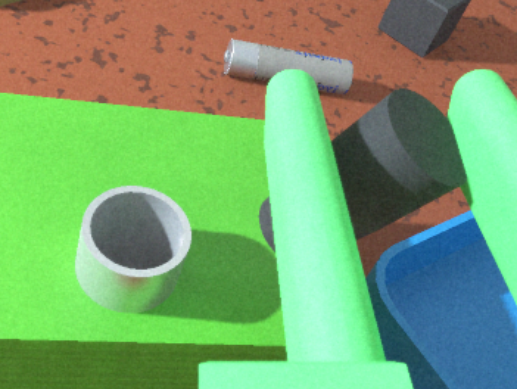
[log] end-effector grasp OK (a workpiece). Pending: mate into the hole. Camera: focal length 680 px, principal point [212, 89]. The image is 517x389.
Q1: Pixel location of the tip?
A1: [288, 229]
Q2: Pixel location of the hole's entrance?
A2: [137, 228]
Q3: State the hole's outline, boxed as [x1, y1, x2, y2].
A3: [90, 191, 183, 269]
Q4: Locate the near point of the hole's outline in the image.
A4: [119, 265]
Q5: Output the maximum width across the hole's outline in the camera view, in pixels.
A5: 94 px
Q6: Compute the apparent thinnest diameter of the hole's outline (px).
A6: 76 px
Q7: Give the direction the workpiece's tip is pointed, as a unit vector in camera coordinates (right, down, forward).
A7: [-0.56, 0.55, 0.62]
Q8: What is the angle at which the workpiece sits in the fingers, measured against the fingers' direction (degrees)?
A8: 76°
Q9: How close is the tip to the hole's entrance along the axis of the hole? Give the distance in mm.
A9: 6 mm
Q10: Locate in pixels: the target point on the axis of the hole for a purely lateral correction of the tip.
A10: [142, 210]
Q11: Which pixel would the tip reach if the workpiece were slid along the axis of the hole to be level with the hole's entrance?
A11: [279, 246]
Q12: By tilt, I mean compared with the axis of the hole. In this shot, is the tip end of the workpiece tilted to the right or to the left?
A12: It's tilted to the left.
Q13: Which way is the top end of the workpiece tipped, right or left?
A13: It's tipped right.
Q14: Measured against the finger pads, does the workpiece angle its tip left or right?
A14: left
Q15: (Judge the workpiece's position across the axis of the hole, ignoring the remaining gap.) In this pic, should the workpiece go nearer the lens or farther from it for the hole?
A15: Nearer
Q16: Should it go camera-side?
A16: Yes.
